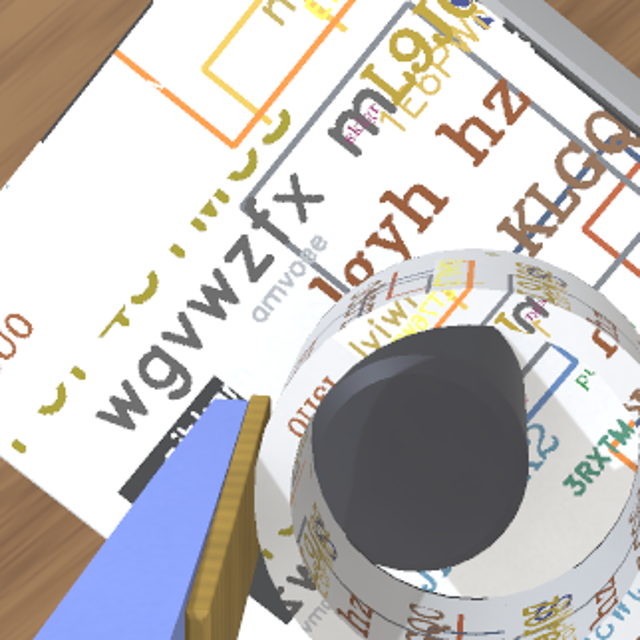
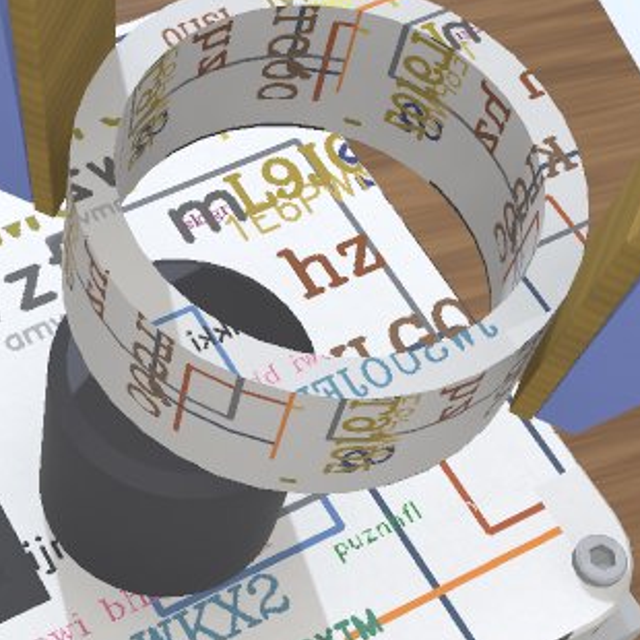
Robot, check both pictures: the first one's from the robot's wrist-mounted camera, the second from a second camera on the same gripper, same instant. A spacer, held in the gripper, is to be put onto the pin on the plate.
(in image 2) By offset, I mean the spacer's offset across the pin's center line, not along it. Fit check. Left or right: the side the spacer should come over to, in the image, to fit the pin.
Left

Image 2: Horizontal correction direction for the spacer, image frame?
left

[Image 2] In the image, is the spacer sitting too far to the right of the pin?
Yes

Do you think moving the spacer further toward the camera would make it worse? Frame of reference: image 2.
No
